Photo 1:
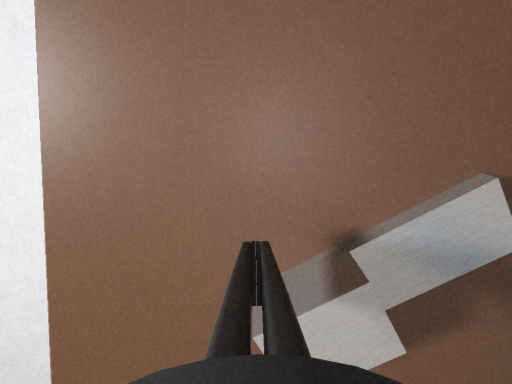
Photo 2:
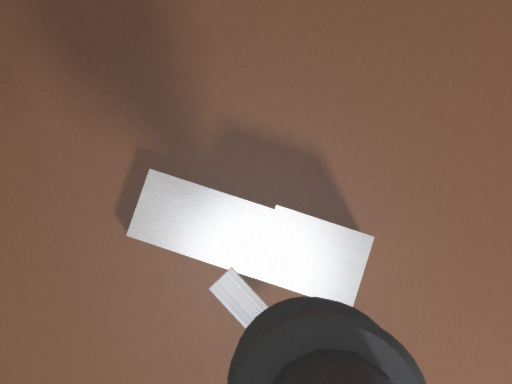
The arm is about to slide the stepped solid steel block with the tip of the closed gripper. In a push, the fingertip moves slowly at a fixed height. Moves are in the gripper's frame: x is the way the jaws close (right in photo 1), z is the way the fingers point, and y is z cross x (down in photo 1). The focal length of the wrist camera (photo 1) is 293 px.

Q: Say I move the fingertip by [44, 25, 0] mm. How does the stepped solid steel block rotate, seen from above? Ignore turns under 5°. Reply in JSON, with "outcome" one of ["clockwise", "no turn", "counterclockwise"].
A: {"outcome": "no turn"}

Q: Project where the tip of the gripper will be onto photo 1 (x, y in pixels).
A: [347, 299]
